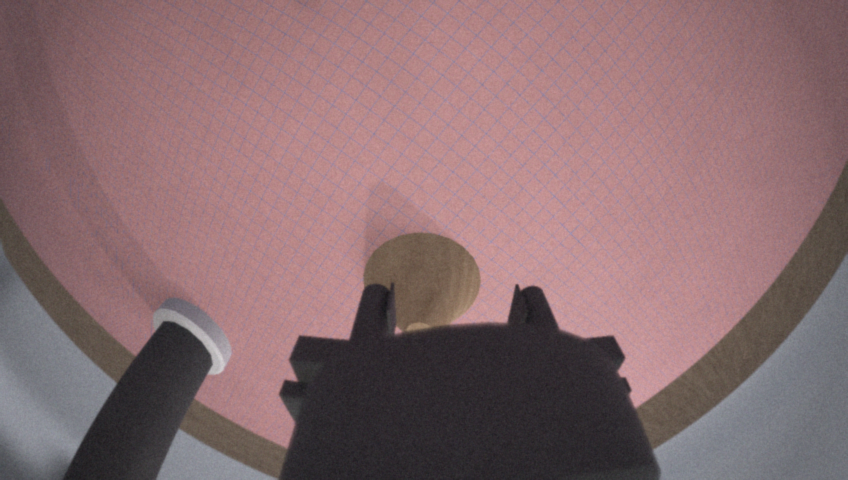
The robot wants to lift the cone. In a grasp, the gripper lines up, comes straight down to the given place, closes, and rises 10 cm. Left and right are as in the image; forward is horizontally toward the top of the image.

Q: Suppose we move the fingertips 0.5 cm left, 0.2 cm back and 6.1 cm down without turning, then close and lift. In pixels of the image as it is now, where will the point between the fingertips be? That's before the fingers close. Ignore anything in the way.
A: (437, 231)

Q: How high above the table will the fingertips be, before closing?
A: 1.9 cm

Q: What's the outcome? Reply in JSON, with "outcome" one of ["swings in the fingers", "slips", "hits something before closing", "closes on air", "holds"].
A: {"outcome": "closes on air"}
